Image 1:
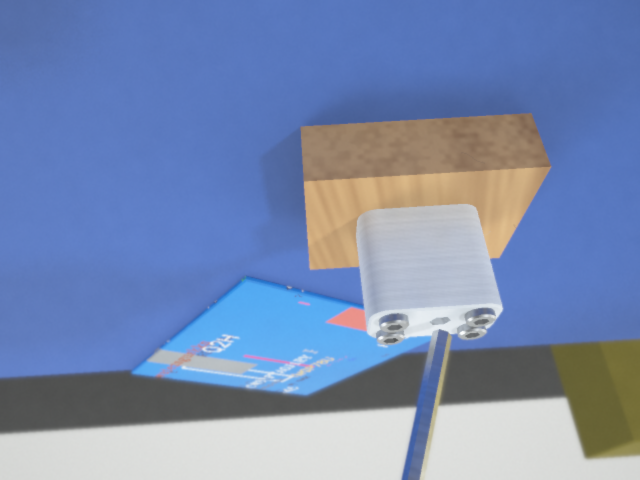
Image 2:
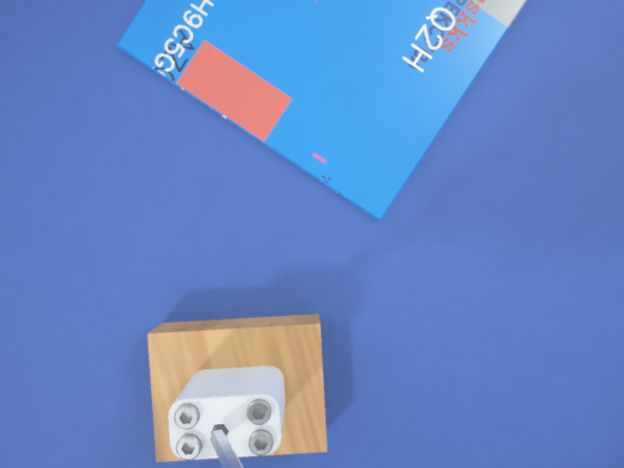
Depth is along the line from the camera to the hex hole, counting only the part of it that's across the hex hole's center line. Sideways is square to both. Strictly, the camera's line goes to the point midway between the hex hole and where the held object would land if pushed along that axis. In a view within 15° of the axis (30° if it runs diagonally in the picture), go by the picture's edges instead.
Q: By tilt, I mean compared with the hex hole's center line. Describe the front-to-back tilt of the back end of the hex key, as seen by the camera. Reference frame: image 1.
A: Leaning toward the camera
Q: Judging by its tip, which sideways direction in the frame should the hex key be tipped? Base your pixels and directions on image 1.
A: Left
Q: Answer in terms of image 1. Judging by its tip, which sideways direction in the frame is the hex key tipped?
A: Right
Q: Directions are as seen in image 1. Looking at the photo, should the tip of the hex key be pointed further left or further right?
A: It should be pointed further left.
